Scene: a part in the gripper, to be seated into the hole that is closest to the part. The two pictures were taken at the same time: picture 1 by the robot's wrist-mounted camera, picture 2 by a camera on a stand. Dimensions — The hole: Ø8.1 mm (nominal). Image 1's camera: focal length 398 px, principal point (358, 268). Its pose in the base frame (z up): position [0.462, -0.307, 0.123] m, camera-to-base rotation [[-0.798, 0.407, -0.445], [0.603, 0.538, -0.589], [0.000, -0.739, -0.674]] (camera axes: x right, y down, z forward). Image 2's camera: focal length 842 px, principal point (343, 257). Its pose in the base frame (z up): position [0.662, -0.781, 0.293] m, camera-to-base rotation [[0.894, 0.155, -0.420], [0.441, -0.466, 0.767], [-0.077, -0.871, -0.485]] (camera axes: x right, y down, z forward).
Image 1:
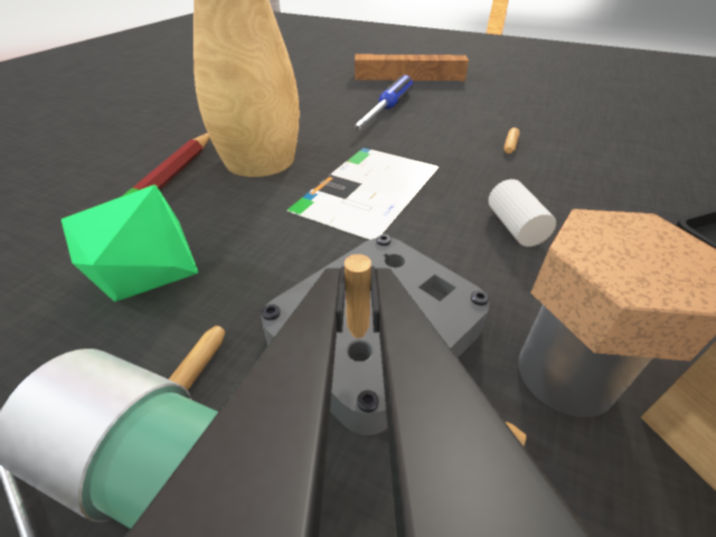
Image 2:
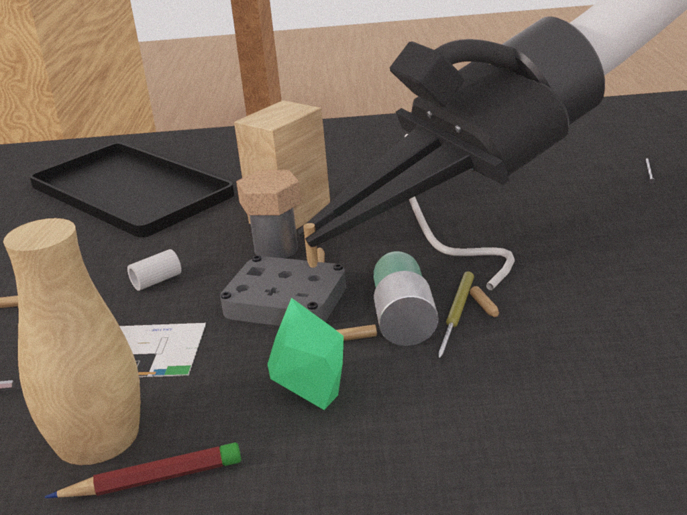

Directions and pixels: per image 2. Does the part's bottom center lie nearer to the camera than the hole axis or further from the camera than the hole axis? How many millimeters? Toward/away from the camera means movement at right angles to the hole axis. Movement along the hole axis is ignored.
0 mm
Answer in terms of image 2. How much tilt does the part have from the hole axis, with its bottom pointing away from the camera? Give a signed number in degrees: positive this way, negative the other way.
0.3
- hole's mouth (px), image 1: (359, 350)
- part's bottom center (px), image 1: (358, 332)
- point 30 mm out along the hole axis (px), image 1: (360, 286)
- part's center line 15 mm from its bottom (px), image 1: (358, 300)
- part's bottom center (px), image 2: (313, 265)
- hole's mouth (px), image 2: (314, 277)
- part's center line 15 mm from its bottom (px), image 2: (311, 245)
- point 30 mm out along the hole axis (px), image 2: (310, 237)
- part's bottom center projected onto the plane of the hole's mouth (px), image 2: (314, 278)
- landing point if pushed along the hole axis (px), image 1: (358, 350)
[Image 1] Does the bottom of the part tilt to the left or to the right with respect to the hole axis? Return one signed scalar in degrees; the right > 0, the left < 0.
0.3
